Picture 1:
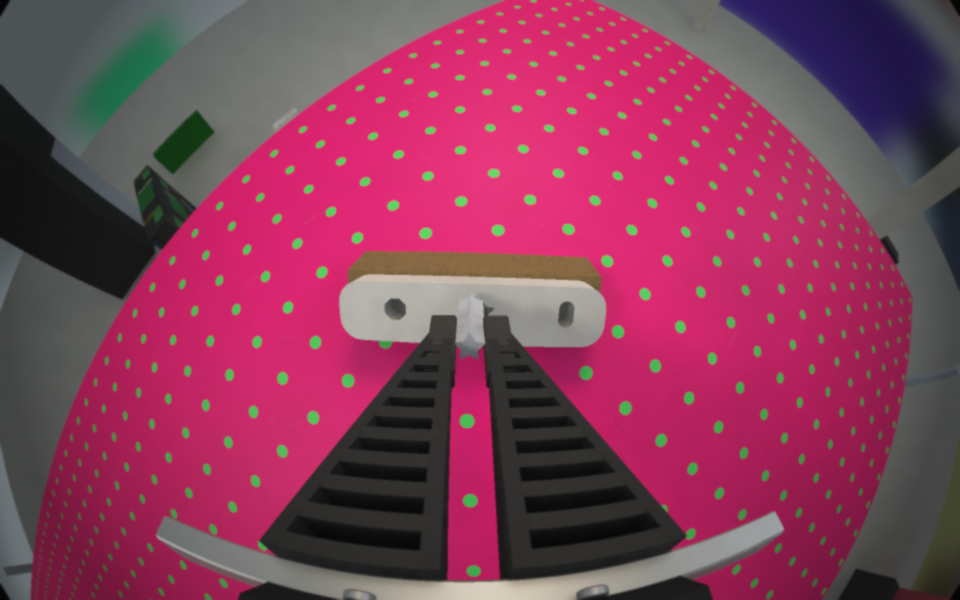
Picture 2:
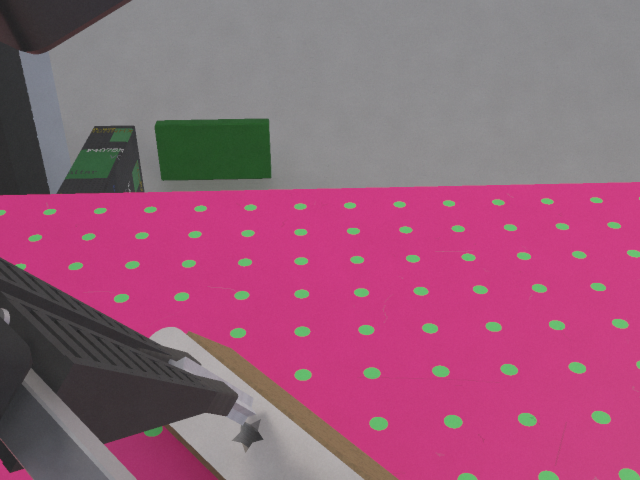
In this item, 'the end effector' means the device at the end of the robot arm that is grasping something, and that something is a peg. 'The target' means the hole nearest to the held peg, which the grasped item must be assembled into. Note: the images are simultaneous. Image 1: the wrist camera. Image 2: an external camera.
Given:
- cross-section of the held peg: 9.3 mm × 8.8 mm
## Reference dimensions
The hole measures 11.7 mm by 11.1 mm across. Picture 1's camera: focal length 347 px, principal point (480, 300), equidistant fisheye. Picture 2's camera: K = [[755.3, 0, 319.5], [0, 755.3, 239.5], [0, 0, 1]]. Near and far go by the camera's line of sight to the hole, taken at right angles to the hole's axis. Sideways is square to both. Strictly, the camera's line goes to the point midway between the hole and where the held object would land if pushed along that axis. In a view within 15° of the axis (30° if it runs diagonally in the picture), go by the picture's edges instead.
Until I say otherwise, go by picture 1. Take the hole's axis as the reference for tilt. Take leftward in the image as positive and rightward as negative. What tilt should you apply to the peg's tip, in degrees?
-2°
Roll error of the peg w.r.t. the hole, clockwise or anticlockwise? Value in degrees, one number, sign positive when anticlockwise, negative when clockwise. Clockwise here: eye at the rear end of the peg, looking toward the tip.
0
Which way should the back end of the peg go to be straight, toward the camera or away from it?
Toward the camera, by 5°.
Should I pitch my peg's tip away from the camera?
Yes.
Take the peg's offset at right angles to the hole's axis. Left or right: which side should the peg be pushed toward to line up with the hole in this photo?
right
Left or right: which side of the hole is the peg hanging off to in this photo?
left
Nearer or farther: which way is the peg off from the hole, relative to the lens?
Nearer
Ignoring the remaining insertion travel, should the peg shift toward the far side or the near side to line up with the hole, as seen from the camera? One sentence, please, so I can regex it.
It should shift toward the far side.
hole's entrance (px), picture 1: (480, 312)
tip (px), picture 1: (471, 303)
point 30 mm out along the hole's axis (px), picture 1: (479, 337)
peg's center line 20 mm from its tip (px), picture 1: (470, 322)
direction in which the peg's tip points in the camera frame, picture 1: [-0.01, -0.33, 0.94]
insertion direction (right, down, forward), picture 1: [0.02, -0.24, 0.97]
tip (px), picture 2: (244, 410)
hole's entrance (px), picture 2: (248, 434)
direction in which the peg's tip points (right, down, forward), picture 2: [0.42, 0.46, 0.78]
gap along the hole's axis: 5 mm
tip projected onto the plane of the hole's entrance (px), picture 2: (251, 415)
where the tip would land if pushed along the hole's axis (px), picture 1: (471, 300)
